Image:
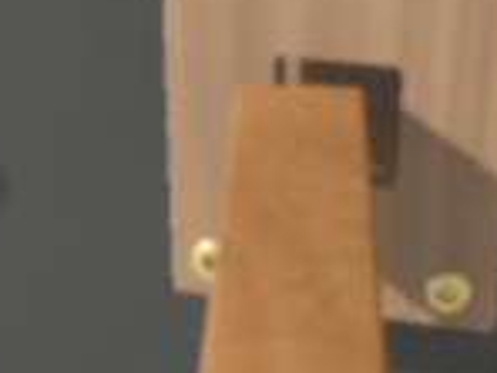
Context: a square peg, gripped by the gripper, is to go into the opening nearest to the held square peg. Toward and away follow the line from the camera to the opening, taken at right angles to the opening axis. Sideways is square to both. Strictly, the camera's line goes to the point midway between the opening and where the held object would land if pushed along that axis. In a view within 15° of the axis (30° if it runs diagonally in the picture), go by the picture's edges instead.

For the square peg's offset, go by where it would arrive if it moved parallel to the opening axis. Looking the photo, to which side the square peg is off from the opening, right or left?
Left
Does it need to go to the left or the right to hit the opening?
right
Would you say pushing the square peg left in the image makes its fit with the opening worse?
Yes
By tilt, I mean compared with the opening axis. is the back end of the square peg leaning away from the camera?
no
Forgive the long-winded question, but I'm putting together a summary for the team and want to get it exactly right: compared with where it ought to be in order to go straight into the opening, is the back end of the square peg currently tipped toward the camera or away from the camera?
Toward
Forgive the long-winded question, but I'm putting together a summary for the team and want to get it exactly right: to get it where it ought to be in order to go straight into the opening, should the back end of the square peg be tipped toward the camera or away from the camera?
Away
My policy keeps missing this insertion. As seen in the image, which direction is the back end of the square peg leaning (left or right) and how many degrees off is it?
Right, 11.4 degrees
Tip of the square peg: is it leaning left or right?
Left.
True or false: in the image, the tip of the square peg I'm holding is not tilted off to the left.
False
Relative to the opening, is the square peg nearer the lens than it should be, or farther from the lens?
Farther
